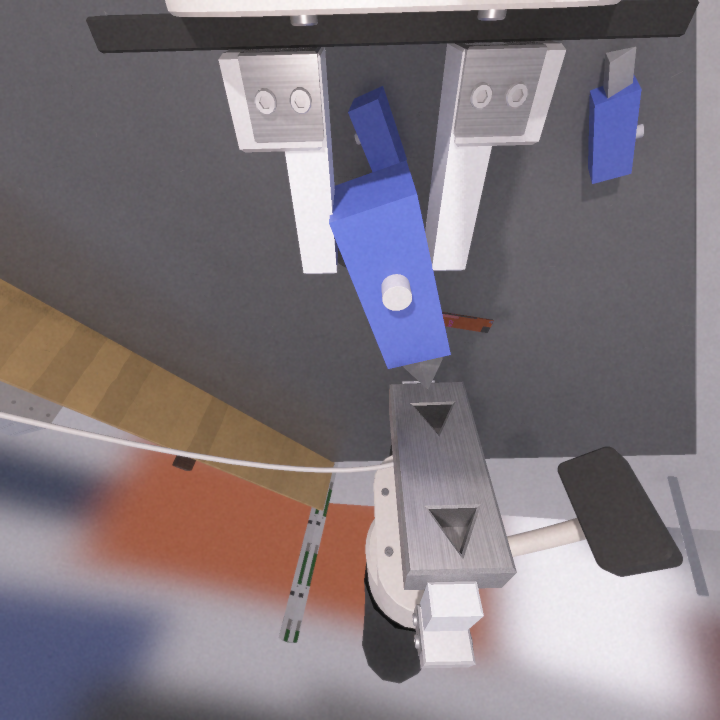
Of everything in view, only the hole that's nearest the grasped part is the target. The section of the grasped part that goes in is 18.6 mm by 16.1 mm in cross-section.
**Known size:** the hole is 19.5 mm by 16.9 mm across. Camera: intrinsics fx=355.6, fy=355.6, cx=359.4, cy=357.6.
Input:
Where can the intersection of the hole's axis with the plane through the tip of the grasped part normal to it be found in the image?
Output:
[440, 383]
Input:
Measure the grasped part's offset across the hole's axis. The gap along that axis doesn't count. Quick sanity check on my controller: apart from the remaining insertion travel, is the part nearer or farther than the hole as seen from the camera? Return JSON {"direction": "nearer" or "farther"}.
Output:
{"direction": "farther"}
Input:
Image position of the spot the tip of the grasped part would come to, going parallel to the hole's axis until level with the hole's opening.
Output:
[421, 402]
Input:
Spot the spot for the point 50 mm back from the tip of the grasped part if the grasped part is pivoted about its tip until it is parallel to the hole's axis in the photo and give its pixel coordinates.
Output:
[436, 280]
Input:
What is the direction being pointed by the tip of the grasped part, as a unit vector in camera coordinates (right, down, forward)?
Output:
[0.31, 0.66, 0.68]
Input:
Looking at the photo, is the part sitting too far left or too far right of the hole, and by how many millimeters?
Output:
Too far left, 7.5 mm
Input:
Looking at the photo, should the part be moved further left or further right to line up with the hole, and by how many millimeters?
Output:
Further right, 7.5 mm
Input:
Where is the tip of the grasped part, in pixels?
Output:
[424, 372]
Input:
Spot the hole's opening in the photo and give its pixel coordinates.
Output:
[434, 413]
